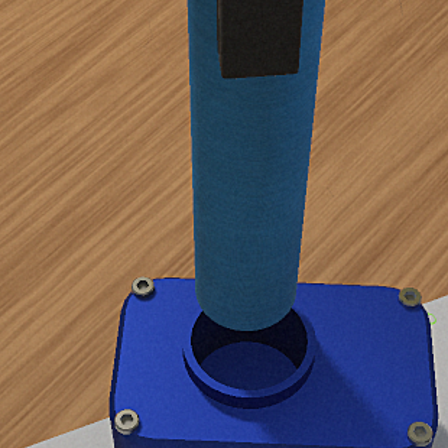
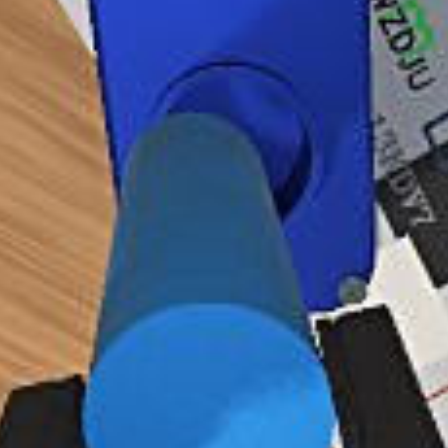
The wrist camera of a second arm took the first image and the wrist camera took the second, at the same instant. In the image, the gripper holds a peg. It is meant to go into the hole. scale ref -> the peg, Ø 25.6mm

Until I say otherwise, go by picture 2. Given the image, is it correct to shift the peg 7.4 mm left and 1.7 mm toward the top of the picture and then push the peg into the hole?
No. That move goes the wrong way. Shift the peg 7.4 mm right and 1.7 mm toward the top of the picture. Then guide it straight in.
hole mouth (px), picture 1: [249, 339]
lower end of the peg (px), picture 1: [245, 288]
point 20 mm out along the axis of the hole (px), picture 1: [250, 293]
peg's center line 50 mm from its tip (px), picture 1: [250, 155]
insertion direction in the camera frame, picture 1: [-0.01, 0.63, 0.77]
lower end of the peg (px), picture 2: [195, 184]
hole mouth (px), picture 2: [233, 159]
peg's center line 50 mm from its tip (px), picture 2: [200, 267]
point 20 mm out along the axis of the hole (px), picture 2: [237, 185]
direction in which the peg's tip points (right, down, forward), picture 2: [-0.14, -0.47, 0.87]
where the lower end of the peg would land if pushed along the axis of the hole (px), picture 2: [195, 169]
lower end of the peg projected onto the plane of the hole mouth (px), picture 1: [245, 315]
